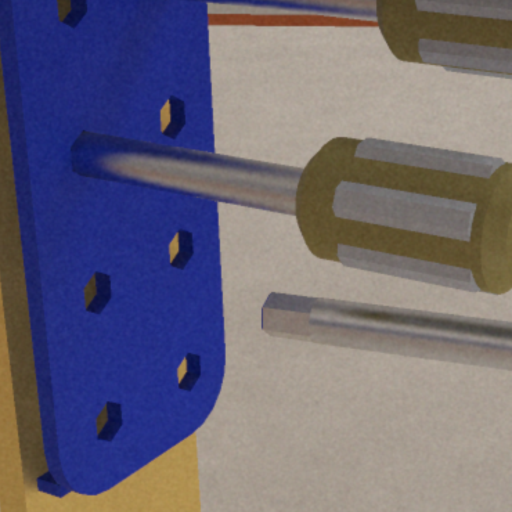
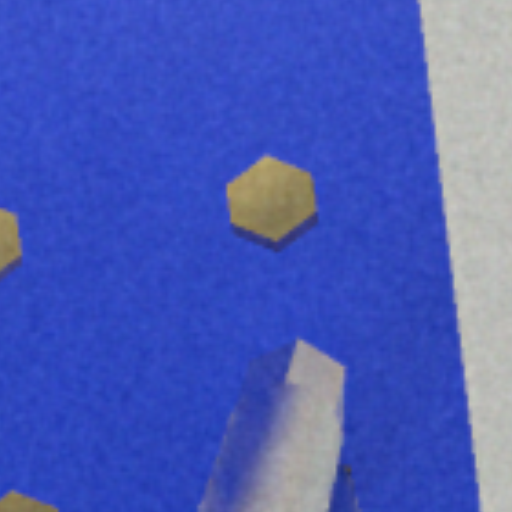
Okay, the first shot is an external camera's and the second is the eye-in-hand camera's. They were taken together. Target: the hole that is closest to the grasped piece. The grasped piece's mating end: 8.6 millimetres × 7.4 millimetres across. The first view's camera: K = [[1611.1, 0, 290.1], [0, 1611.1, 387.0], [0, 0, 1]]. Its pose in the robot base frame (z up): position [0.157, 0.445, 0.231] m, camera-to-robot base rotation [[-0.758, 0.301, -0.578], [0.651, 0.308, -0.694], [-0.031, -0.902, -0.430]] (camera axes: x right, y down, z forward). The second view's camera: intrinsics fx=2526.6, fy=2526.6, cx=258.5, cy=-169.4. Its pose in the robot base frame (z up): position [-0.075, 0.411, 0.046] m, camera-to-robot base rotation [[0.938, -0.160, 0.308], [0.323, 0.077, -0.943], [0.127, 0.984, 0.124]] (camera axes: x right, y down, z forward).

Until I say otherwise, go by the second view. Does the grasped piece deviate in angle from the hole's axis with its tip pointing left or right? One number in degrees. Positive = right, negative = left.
+9
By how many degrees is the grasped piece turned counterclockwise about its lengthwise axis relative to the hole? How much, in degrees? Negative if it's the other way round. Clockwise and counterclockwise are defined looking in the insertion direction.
-9
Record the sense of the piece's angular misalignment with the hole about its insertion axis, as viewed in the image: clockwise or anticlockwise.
clockwise
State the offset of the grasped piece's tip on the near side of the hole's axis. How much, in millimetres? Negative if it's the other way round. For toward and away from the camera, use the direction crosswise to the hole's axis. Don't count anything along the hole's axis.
-3.5
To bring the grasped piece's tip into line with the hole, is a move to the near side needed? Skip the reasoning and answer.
yes
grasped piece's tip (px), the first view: [268, 313]
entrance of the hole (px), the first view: [97, 292]
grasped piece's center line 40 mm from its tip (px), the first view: [473, 341]
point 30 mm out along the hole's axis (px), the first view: [219, 321]
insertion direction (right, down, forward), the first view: [-0.84, -0.21, 0.50]
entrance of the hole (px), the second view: [272, 204]
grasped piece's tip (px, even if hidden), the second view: [297, 388]
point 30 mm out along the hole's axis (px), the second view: [292, 300]
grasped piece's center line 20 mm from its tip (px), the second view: [269, 491]
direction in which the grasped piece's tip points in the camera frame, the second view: [0.11, -0.15, 0.98]
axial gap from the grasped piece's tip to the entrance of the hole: 41.0 mm
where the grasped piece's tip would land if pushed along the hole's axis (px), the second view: [269, 241]
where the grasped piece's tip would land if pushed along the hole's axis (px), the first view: [98, 275]
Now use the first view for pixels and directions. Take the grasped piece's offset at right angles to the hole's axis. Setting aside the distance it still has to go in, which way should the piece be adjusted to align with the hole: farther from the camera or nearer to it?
Farther
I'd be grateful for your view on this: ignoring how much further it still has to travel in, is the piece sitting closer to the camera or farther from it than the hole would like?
closer
